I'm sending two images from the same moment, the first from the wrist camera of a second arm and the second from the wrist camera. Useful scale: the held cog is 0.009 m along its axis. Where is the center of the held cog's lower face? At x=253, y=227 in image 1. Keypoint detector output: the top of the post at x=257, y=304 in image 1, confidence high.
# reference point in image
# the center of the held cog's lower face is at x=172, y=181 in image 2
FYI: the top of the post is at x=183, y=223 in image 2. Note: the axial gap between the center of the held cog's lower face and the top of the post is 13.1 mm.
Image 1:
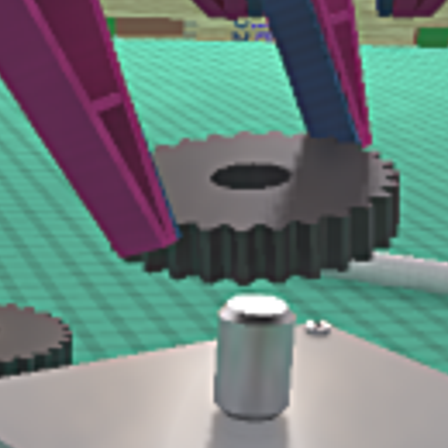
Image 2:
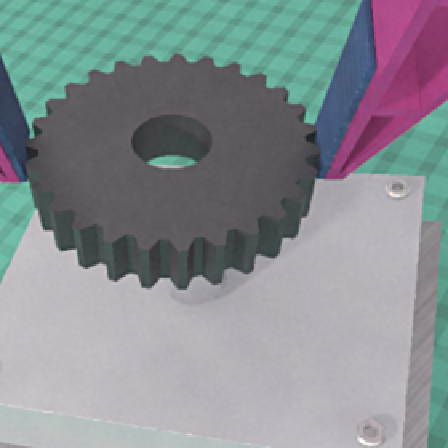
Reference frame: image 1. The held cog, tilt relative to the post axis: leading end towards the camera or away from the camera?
Away
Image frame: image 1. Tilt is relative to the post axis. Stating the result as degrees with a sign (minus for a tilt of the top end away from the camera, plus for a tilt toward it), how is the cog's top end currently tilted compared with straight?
+8°
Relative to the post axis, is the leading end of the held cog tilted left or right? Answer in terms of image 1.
Right
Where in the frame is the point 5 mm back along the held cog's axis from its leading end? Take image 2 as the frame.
x=171, y=159
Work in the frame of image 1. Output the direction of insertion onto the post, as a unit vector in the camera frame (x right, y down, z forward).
[-0.07, 0.96, 0.29]
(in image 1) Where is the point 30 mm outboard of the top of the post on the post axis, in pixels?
x=270, y=130
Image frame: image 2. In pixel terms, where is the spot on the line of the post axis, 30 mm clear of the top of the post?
x=153, y=95
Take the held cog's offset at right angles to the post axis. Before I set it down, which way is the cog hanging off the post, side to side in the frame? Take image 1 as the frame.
Left
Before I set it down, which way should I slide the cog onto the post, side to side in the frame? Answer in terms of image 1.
Right
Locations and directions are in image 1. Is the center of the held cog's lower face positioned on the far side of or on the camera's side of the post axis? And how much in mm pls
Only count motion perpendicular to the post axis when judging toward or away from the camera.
1.1 mm to the far side
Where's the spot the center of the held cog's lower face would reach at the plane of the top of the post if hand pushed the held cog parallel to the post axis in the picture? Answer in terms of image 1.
x=247, y=302
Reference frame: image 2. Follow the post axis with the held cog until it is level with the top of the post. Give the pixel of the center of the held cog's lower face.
x=183, y=231
